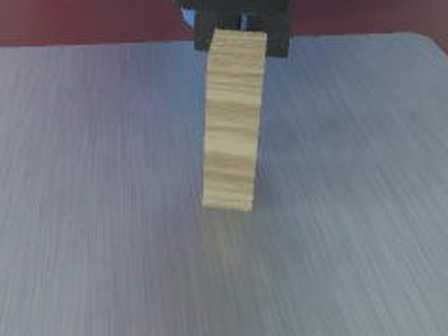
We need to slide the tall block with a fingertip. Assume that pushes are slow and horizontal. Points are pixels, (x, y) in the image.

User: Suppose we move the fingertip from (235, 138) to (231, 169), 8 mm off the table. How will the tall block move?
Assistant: It slides along with almost no turn.
